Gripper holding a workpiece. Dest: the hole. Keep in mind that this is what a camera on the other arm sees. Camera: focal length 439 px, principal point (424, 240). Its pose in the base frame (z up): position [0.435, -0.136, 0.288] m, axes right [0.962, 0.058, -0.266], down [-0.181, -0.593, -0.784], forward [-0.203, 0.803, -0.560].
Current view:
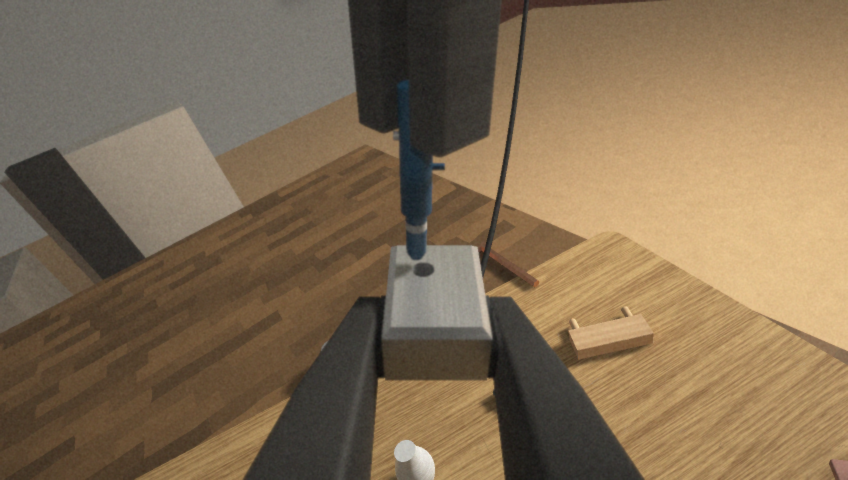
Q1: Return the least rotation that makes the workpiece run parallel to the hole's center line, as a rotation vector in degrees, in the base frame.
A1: [0, 0, 0]

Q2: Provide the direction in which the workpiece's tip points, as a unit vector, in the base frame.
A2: [-0.27, 0.01, -0.96]

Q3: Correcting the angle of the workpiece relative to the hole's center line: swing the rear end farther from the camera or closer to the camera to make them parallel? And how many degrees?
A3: 0.5 degrees farther

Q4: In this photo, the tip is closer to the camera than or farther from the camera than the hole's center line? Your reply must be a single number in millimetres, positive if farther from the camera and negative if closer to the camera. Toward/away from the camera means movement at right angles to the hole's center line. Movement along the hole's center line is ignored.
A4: 2

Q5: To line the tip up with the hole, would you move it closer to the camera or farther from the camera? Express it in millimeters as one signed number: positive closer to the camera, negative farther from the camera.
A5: 2

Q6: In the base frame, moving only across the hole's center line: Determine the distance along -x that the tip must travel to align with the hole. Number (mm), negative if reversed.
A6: -2

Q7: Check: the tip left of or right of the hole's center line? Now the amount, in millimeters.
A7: 2 mm left

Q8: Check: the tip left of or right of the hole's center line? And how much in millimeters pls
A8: 2 mm left

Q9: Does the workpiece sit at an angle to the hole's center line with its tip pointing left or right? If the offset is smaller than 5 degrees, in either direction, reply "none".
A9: none
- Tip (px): (416, 256)
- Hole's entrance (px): (423, 269)
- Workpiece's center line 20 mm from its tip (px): (416, 191)
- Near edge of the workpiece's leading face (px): (416, 260)
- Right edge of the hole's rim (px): (434, 269)
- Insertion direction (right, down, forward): [0.00, 0.80, 0.59]
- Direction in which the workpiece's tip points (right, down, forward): [-0.01, 0.80, 0.60]
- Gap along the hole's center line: 3 mm
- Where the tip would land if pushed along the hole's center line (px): (416, 264)
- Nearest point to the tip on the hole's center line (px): (423, 262)
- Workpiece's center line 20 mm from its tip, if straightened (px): (415, 191)
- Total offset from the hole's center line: 3 mm
